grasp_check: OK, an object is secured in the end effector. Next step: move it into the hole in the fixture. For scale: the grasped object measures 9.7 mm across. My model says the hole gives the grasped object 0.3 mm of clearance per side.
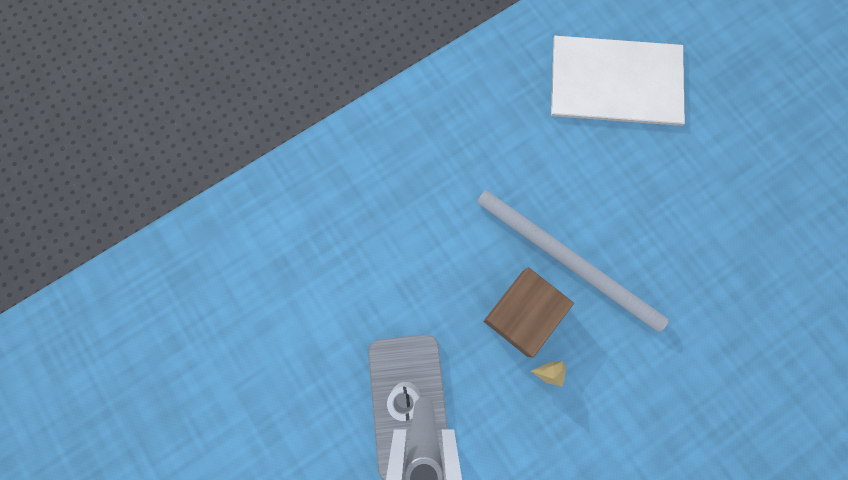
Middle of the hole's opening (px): (403, 403)
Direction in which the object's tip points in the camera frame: [0.00, 0.19, 0.98]
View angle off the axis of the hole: 7°

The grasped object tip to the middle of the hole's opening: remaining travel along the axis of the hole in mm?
Unclear when looking along the axis: probably 0 to 12 mm. A look from the side would settle it.
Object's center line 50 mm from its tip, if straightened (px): (423, 423)
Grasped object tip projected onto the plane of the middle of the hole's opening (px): (423, 405)

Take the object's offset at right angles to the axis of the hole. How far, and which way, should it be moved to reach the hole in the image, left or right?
10.4 mm left

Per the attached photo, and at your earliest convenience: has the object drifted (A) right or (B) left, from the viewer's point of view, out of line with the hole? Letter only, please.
A

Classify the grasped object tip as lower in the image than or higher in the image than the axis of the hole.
Lower

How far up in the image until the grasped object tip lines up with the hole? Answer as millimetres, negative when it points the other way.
1.0
